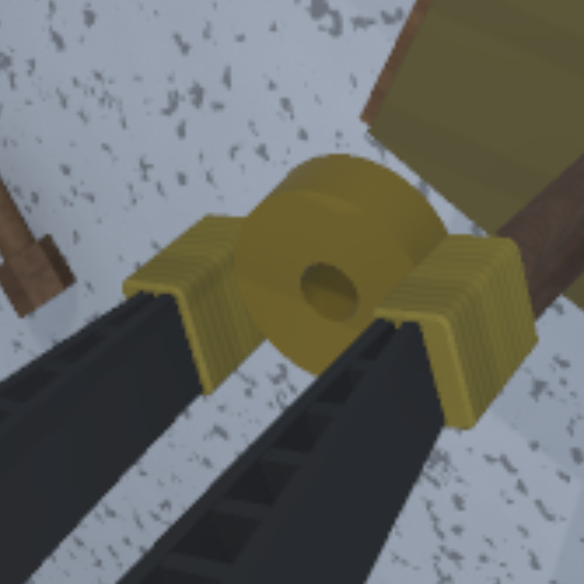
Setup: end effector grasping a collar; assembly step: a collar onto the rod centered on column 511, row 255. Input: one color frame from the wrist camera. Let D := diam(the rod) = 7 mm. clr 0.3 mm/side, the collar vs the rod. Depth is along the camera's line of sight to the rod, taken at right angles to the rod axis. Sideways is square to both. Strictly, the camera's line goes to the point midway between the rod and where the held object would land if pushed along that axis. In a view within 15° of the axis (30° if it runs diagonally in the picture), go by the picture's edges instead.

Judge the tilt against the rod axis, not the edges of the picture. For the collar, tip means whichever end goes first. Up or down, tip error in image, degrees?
Up 7°

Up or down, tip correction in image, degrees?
Down 7°

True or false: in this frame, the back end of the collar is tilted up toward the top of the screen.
False

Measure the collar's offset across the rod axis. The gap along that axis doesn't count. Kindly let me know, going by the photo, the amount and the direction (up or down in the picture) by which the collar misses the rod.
Up, 12.4 mm

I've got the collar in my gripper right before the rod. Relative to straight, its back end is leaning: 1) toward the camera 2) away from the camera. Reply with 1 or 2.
1

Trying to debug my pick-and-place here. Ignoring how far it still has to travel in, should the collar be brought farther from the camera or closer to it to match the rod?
Closer
